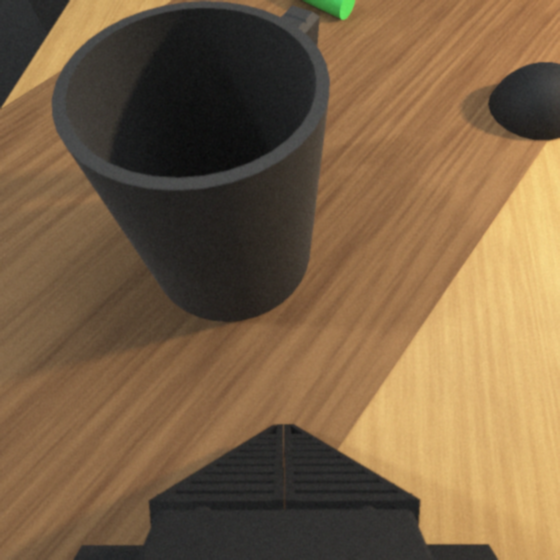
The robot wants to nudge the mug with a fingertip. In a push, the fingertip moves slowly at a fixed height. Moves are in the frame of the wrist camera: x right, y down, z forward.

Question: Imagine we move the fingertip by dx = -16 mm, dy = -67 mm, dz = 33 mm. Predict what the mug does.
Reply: It slides along with almost no turn.
